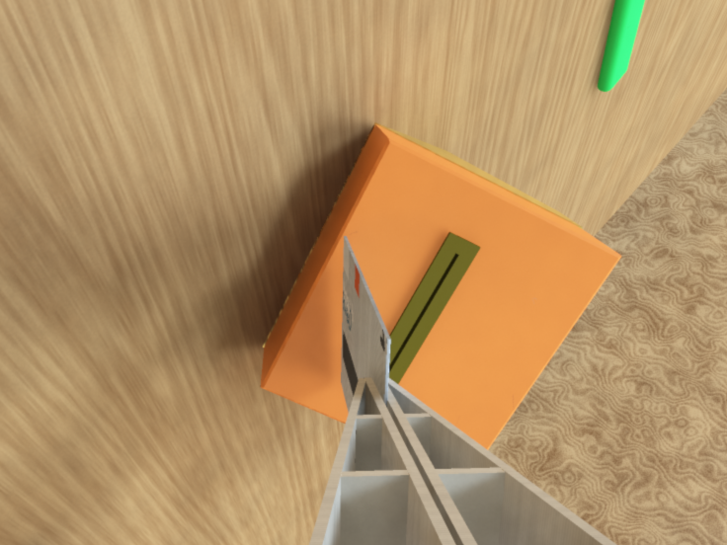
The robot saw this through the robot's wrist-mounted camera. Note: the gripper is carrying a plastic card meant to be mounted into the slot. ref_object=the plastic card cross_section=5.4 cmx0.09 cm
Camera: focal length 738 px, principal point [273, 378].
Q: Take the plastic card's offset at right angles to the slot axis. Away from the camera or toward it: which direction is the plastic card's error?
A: Toward the camera.
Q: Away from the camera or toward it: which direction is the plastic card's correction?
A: Away from the camera.
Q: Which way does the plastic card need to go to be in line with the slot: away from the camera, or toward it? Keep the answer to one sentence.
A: It needs to go away from the camera.
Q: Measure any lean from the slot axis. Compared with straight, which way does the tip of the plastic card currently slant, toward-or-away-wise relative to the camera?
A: Toward the camera
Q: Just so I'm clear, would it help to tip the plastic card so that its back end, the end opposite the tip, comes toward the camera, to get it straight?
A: Yes
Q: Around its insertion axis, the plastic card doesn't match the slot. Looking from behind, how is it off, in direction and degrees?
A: Counter-clockwise by 26°
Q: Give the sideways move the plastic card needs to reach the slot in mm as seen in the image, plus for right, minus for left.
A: +22.9 mm
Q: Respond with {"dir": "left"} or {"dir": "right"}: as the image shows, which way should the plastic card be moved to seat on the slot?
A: {"dir": "right"}
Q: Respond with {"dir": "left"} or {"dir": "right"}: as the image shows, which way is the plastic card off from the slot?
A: {"dir": "left"}
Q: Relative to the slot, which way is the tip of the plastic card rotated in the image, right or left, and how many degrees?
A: Left, 2 degrees
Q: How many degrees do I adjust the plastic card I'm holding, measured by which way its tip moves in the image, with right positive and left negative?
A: 2°
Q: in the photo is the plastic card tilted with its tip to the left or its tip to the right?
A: left
